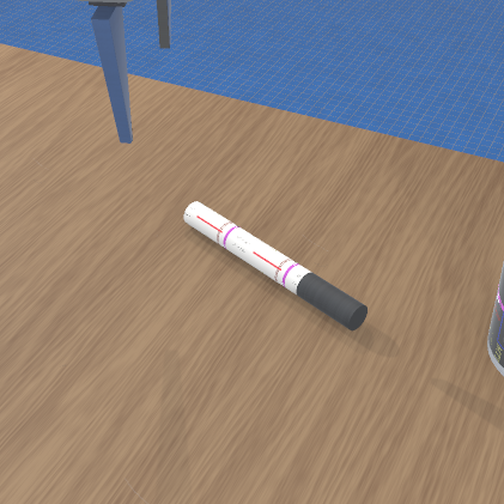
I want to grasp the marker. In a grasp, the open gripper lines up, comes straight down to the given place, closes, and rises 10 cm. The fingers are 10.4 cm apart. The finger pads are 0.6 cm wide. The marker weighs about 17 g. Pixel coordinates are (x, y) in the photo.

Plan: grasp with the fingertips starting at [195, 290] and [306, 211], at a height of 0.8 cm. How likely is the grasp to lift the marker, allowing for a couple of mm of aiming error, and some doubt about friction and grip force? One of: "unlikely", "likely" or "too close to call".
too close to call
